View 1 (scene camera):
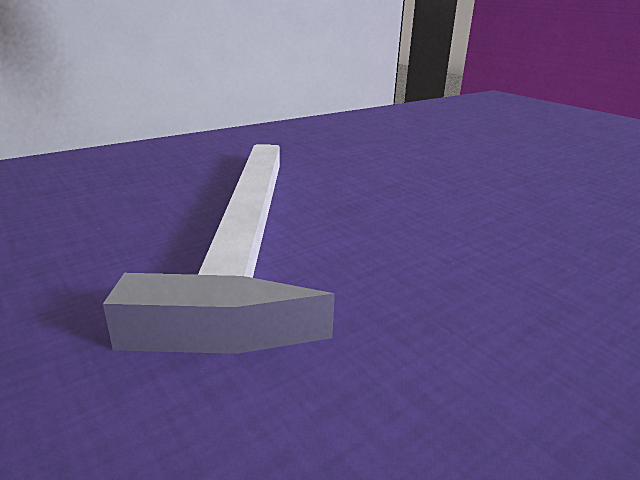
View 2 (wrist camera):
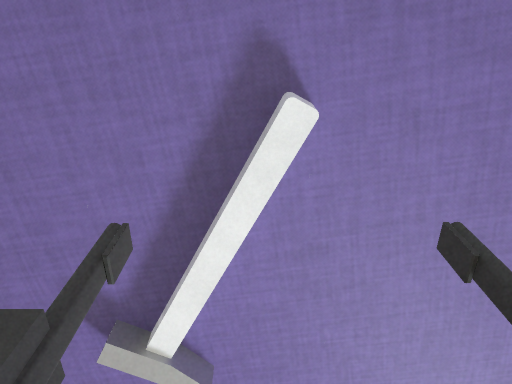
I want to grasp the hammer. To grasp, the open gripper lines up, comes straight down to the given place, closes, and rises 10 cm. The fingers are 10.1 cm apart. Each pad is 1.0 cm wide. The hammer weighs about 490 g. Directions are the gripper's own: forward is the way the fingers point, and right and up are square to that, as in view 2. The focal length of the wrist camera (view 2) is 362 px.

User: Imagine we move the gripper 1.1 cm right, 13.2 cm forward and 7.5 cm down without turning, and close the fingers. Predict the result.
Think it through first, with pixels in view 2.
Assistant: Open fingertips: (215, 226) and (351, 226)
Their height above the table: 1.1 cm
Way in: a finger hits the hammer at (212, 230).
Answer: A finger hits the hammer on the way in.

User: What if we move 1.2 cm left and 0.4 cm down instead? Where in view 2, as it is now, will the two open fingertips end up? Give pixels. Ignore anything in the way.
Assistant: (98, 246) and (401, 245)
